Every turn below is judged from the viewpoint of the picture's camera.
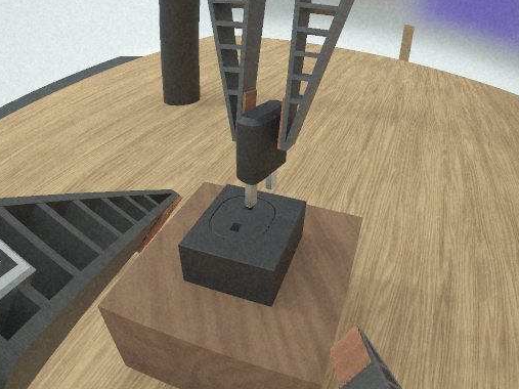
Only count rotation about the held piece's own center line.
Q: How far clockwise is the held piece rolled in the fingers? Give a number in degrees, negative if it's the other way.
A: +12.8
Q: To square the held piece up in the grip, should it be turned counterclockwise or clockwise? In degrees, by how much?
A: Counterclockwise, 12.8 degrees
